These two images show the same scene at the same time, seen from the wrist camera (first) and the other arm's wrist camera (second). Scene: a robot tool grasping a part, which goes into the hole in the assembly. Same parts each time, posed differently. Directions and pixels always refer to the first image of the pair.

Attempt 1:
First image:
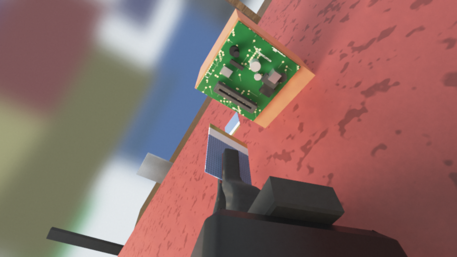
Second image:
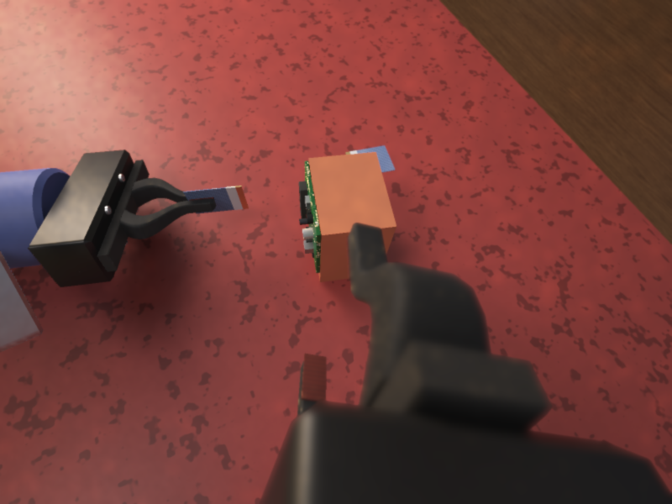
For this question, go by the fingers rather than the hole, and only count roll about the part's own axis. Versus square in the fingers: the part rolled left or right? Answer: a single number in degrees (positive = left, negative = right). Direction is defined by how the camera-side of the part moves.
-21.6

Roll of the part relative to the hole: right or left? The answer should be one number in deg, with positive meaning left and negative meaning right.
-3.7

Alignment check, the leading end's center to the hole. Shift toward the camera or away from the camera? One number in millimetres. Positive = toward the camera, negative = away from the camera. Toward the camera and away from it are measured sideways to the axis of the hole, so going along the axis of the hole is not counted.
4

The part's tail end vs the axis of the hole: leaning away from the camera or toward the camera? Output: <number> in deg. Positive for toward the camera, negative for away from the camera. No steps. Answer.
-1.3
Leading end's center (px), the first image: (229, 134)
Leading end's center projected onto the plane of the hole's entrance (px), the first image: (228, 104)

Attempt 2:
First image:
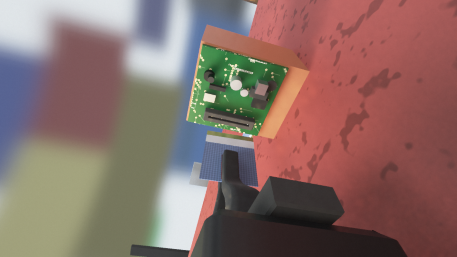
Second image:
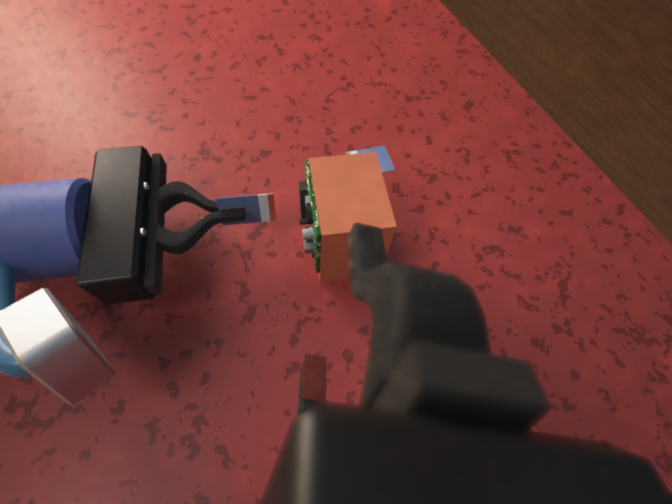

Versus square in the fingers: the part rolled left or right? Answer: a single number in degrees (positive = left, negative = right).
5.1

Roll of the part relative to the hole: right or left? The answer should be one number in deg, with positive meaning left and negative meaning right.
5.1

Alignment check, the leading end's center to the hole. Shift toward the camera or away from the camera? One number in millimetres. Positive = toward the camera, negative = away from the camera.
-3

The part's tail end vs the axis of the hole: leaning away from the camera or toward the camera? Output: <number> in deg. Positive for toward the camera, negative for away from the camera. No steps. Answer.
0.9
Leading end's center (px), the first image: (230, 134)
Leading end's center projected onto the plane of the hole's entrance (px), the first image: (229, 118)

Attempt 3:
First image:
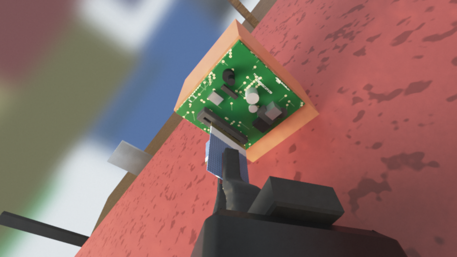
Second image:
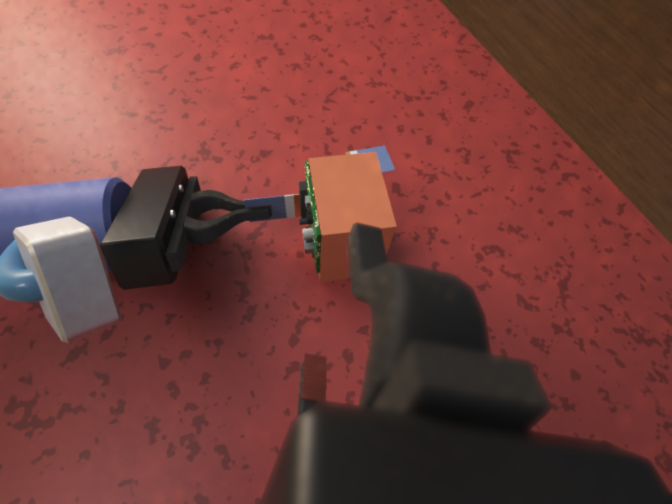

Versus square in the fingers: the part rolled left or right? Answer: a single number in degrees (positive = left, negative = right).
-28.0

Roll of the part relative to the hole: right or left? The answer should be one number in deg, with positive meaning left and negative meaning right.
-1.7

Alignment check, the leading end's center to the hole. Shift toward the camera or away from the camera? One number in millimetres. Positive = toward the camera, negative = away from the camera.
3

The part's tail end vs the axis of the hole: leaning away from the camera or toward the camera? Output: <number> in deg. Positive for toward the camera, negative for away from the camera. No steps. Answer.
0.0
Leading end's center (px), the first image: (229, 134)
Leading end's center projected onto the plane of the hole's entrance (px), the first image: (229, 134)
